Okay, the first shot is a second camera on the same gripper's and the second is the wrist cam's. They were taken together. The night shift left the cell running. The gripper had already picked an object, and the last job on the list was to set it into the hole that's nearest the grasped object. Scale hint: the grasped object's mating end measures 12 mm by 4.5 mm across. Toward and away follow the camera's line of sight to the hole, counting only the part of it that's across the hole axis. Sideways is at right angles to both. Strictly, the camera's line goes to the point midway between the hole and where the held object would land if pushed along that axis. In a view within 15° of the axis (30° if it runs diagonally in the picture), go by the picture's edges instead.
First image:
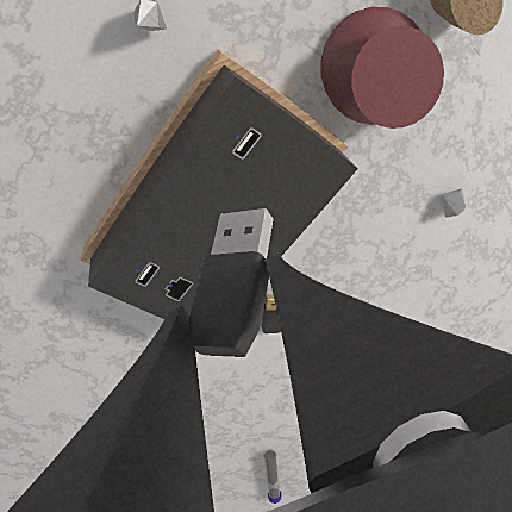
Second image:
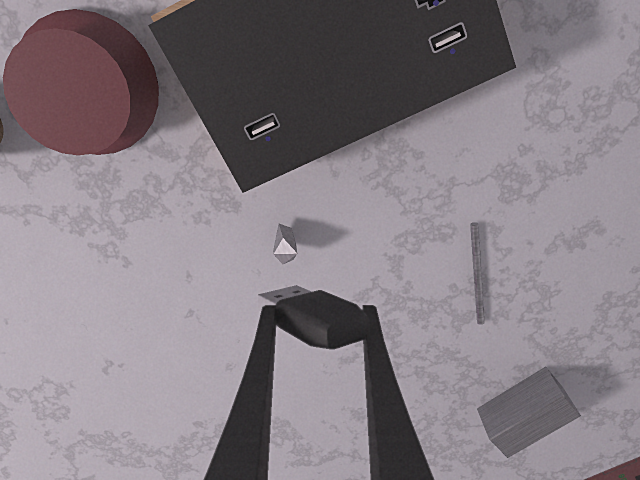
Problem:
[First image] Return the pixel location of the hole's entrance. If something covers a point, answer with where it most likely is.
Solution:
(246, 143)
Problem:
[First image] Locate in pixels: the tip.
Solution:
(246, 216)
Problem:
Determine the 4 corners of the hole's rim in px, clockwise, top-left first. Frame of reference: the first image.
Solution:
(251, 128), (260, 135), (242, 157), (233, 152)
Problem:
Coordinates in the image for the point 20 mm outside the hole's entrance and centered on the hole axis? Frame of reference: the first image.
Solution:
(258, 162)
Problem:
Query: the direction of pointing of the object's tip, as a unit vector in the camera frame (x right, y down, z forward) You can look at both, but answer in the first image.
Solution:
[0.23, -0.89, 0.39]
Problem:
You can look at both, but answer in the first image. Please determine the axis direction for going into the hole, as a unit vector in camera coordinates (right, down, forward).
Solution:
[-0.11, -0.61, 0.78]
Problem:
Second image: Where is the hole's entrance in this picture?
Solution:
(261, 126)
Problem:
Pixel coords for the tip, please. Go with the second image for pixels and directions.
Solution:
(278, 297)
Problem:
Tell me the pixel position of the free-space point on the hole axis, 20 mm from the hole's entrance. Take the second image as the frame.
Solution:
(257, 139)
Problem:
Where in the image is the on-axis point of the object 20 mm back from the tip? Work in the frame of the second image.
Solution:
(317, 316)
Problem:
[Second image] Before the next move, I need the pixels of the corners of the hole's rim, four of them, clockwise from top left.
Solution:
(245, 127), (273, 114), (278, 125), (251, 138)
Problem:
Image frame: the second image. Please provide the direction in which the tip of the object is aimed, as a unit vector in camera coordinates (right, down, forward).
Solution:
[-0.53, -0.14, 0.84]
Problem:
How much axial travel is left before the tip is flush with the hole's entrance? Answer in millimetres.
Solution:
88.7 mm
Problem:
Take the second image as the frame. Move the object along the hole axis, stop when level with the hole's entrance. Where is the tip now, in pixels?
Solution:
(288, 186)
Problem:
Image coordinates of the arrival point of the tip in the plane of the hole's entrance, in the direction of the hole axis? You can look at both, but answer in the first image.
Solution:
(196, 106)
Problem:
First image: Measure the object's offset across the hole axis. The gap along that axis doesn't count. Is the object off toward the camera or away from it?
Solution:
toward
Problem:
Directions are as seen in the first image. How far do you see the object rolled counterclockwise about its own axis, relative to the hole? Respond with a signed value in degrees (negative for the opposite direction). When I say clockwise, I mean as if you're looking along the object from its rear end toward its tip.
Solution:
-25
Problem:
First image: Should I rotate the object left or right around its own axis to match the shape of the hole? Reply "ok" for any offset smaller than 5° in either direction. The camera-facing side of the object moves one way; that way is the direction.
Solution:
Left
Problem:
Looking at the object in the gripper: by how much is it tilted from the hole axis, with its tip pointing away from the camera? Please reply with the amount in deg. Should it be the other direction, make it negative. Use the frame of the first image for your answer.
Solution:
-16
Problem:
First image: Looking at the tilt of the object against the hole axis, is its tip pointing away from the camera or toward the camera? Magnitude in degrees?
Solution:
Toward, 16°
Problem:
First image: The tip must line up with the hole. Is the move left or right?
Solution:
Right
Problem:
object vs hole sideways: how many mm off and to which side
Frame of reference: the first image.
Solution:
10.4 mm, left
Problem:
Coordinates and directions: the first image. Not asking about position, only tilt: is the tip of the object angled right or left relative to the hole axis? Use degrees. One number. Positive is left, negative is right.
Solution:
-30
